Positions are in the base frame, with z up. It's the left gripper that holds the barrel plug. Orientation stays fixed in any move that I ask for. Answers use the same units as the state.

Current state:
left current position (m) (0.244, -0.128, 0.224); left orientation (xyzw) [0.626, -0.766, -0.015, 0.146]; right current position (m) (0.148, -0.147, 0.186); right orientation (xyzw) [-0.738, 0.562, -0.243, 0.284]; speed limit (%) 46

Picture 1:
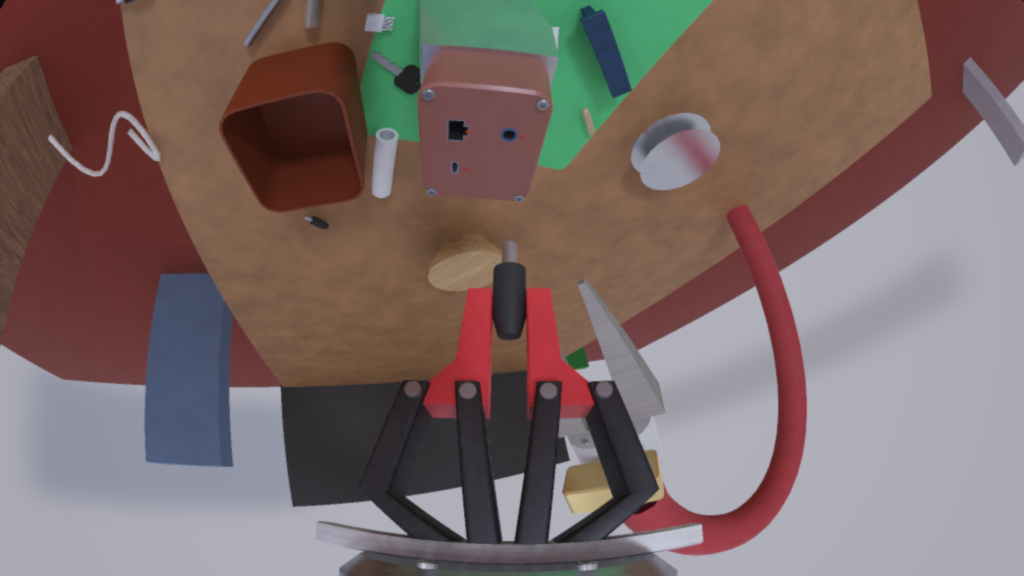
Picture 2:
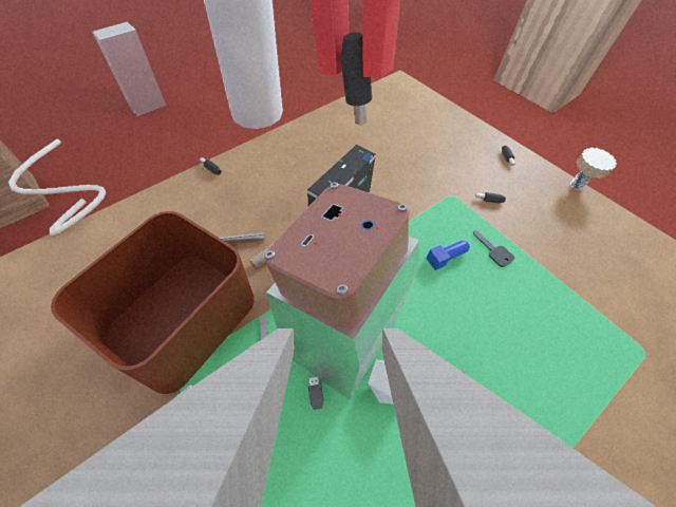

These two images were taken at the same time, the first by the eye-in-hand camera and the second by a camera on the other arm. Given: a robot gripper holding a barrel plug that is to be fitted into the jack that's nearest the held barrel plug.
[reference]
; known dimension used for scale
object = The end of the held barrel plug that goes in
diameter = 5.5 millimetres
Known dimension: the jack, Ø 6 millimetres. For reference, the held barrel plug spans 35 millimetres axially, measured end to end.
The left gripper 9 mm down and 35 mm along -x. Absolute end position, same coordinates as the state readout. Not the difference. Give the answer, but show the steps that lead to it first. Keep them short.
Now at (0.244, -0.128, 0.224)
Move by (-0.035, 0.000, -0.009)
x: 0.244 - 0.035 = 0.209
y: -0.128 + 0.000 = -0.128
z: 0.224 - 0.009 = 0.215
Final answer: (0.209, -0.128, 0.215)
